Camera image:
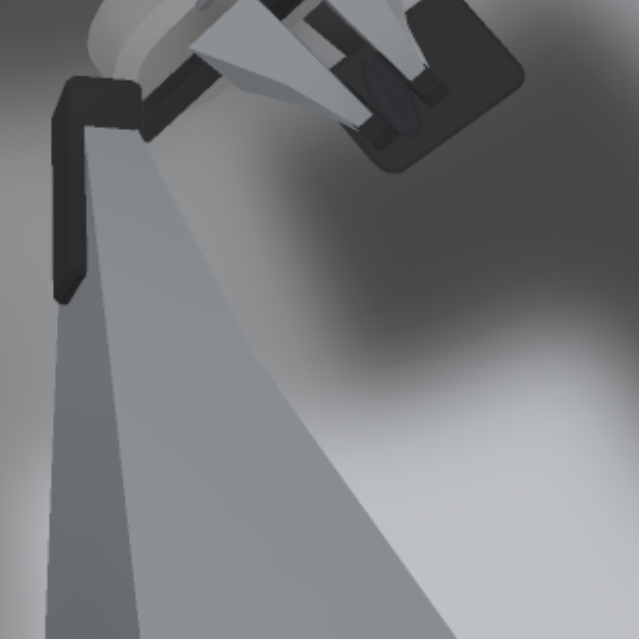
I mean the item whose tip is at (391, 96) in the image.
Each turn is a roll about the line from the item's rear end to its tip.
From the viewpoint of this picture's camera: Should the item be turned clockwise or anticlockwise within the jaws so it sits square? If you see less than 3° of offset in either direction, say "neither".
Anticlockwise
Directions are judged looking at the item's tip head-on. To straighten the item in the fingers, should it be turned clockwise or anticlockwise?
Anticlockwise
